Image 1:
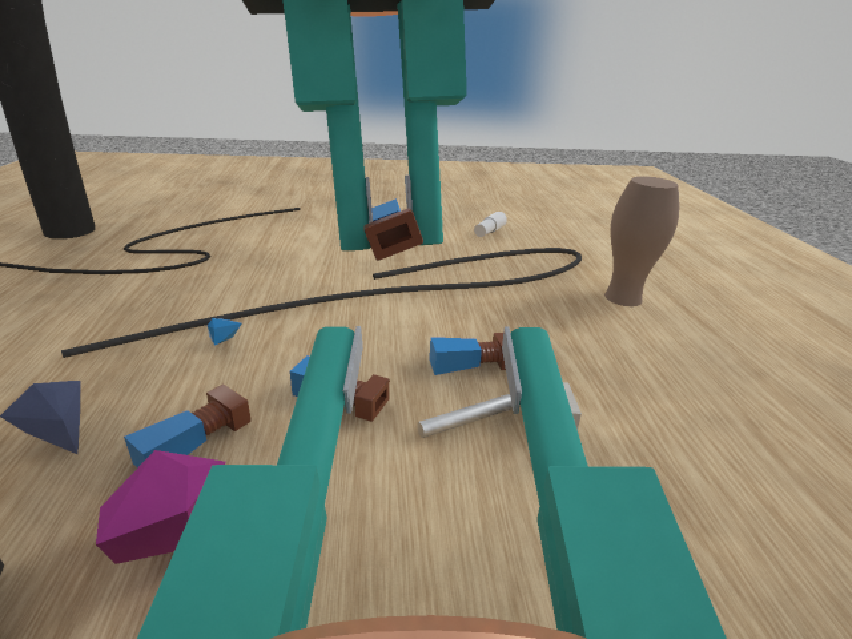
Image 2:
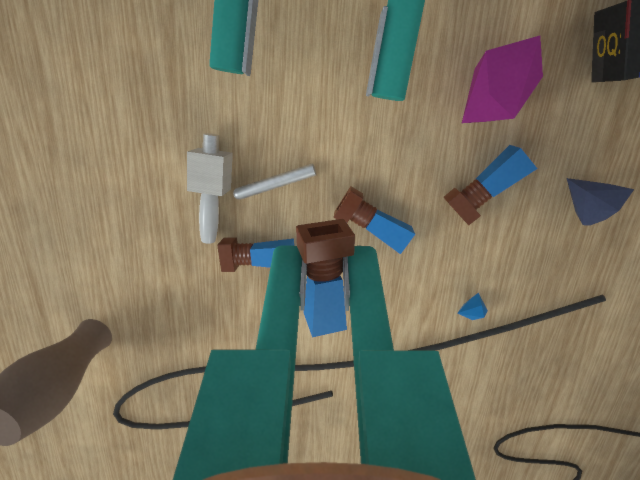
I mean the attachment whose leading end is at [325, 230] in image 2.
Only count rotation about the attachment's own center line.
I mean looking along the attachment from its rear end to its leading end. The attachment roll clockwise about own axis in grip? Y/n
yes
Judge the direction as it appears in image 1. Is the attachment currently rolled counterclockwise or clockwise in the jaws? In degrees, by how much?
17° counterclockwise
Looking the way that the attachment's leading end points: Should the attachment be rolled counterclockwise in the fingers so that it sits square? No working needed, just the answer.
yes
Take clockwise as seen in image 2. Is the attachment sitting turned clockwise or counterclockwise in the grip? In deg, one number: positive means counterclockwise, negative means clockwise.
17
